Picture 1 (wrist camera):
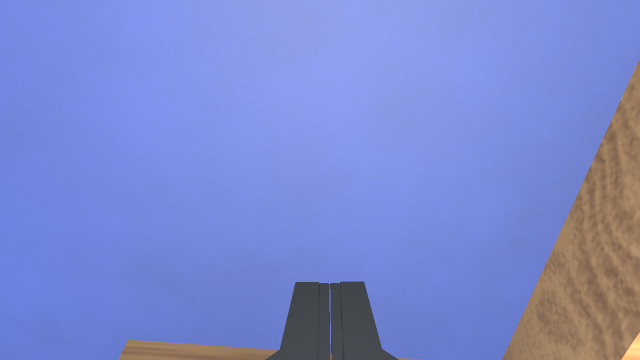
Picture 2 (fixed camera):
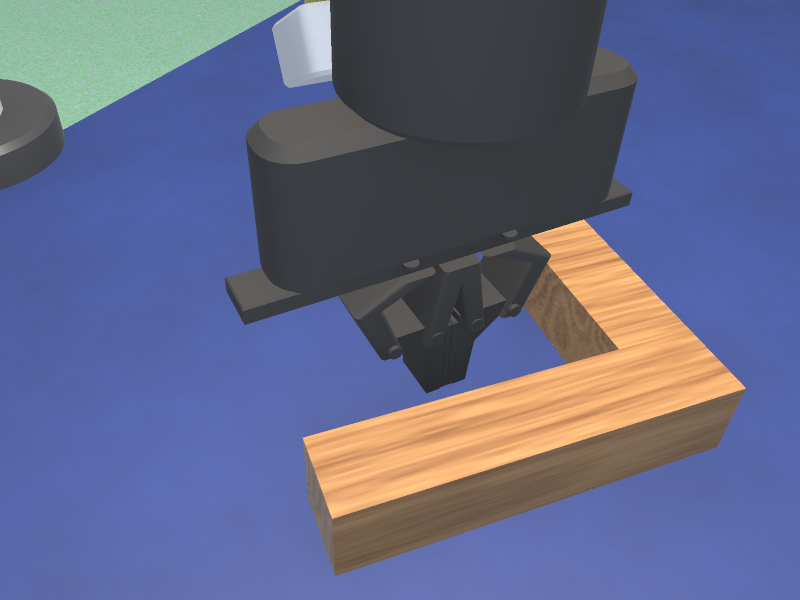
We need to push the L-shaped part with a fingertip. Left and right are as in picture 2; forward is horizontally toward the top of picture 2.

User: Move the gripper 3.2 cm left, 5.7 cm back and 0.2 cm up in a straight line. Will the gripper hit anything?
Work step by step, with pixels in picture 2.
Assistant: Path of the gripper's tip: (433, 369) to (331, 503)
Height above the table: 1.0 cm to 1.2 cm
After 2.5 cm, a finger hits the L-shaped part at (362, 421).
Answer: Yes.
